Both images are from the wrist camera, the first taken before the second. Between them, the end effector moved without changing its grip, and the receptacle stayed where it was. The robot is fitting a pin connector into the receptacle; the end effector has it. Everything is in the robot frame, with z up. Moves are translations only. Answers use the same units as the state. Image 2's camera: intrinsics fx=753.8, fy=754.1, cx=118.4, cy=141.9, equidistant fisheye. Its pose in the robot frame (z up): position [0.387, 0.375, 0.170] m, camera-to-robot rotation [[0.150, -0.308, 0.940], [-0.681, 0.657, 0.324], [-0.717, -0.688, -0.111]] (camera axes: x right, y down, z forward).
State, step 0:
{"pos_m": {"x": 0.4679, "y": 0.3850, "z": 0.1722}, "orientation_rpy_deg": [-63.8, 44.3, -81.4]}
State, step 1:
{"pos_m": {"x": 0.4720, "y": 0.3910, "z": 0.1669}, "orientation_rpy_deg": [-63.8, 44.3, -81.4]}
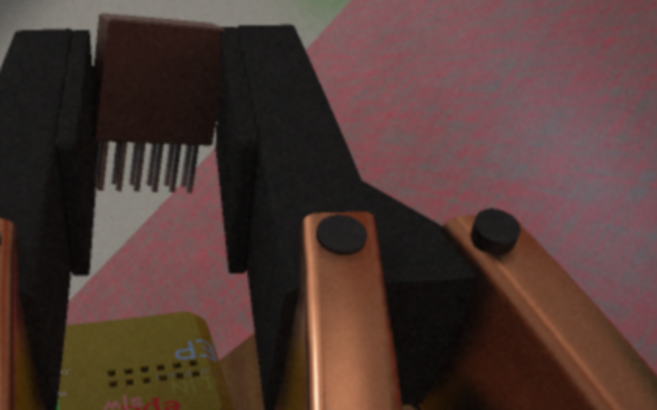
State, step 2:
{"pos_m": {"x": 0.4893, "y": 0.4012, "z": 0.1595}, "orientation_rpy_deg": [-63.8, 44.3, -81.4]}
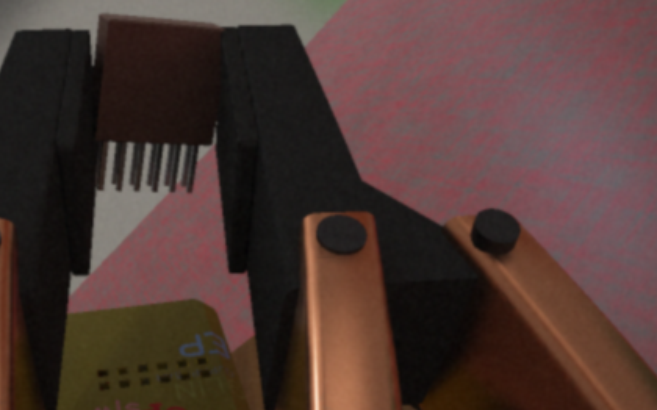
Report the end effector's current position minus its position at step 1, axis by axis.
{"x": 0.0173, "y": 0.0102, "z": -0.0074}

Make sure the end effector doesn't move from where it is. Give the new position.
{"x": 0.4893, "y": 0.4012, "z": 0.1595}
